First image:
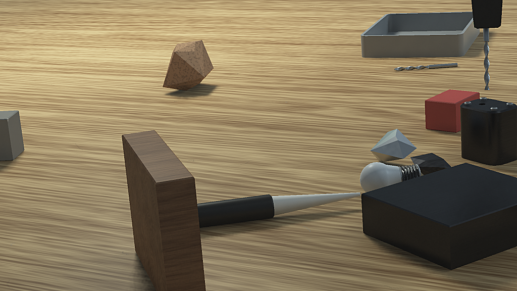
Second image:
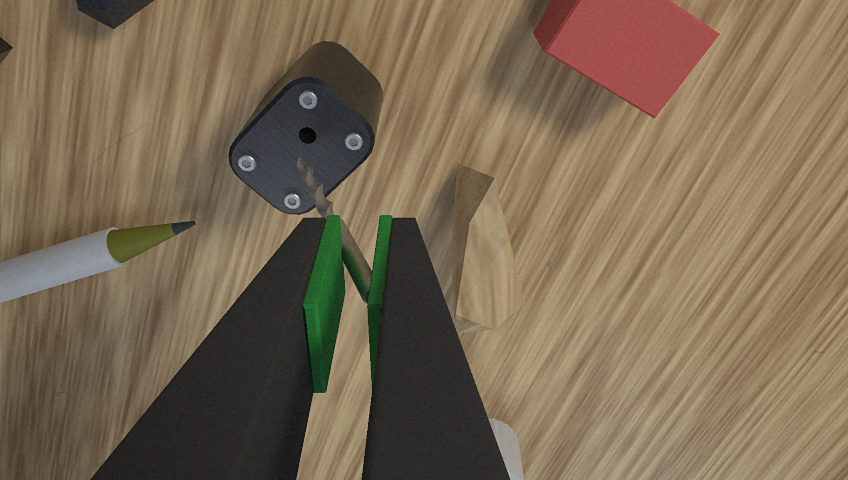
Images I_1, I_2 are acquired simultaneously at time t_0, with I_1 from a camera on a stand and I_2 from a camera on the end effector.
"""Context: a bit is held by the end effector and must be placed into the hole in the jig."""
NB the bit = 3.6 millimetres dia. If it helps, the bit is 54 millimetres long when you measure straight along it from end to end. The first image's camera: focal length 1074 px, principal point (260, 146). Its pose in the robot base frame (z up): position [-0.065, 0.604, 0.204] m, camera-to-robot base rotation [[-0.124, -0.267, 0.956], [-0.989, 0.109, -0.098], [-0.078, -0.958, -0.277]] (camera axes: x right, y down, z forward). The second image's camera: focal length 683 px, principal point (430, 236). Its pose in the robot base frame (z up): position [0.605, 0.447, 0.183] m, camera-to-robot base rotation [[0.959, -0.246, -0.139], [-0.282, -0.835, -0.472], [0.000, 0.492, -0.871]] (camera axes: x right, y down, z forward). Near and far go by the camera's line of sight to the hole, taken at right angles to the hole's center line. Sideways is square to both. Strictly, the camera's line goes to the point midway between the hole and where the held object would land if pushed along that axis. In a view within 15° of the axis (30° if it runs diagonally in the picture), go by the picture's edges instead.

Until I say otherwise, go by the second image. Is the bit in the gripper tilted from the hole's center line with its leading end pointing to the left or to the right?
left

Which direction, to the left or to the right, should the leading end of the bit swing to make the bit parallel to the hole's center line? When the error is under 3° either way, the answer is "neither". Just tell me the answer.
right

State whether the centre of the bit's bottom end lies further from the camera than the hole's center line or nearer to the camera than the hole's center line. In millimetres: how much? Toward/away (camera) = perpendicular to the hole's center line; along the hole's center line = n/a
2.9 mm further

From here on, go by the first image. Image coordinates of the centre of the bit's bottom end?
(487, 90)

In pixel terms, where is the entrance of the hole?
(482, 104)

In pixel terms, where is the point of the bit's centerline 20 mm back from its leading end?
(486, 57)

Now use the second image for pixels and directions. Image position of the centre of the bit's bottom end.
(302, 163)

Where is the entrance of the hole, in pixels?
(307, 135)

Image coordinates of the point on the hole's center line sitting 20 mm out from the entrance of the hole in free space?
(292, 170)

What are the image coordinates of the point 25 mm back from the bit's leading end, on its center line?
(329, 213)

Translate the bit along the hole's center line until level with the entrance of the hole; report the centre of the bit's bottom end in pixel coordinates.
(308, 148)

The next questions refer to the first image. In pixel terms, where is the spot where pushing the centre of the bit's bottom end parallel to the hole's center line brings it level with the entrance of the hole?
(487, 103)
